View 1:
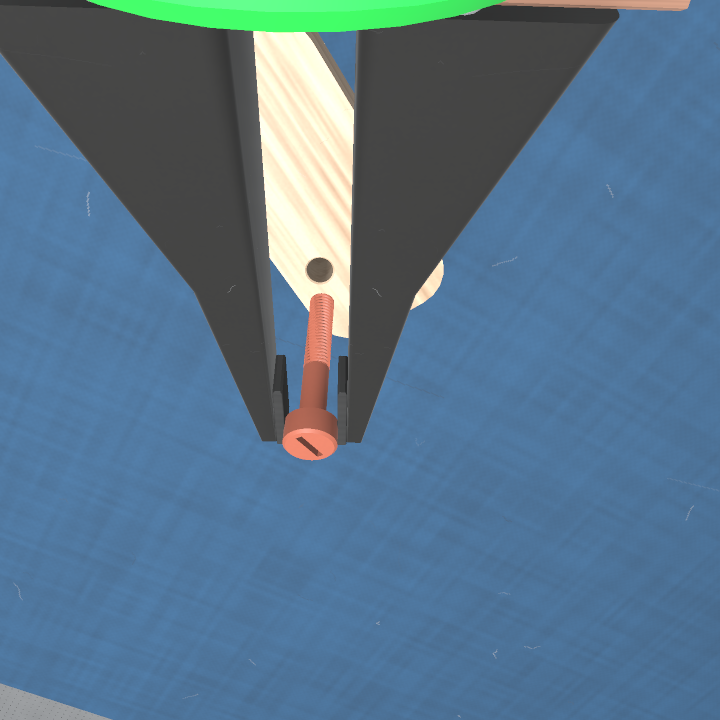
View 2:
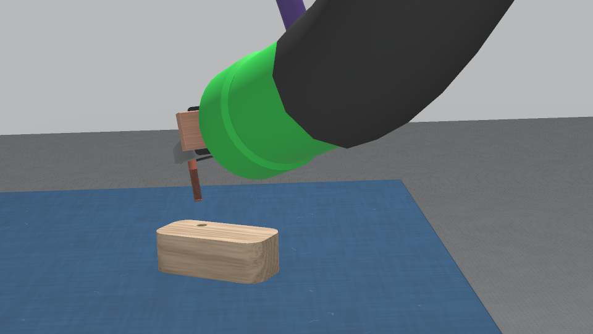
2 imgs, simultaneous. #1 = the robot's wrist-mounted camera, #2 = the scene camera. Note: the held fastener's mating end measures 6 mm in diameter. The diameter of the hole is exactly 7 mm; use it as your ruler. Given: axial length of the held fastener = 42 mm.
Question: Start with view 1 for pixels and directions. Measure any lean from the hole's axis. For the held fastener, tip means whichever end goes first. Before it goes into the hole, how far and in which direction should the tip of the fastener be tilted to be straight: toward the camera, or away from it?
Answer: 20.8° away from the camera
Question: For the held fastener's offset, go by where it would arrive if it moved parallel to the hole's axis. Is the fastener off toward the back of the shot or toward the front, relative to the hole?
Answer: Toward the back
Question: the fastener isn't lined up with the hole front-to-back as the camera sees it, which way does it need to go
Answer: forward, toward the camera
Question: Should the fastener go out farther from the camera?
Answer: No
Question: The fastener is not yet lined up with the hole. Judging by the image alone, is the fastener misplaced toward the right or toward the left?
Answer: Toward the right
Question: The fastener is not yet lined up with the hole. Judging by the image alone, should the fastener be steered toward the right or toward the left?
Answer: Toward the left
